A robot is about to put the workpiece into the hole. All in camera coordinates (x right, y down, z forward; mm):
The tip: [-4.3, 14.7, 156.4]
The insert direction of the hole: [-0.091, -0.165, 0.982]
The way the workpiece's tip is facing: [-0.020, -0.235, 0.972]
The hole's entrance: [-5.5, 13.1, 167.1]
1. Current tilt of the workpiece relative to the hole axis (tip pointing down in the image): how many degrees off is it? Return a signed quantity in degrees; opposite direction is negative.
-4
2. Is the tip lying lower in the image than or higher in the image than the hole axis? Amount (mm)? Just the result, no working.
Higher, 0.2 mm
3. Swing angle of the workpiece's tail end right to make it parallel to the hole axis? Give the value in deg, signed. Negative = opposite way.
4
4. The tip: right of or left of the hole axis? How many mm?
Right, 0.2 mm
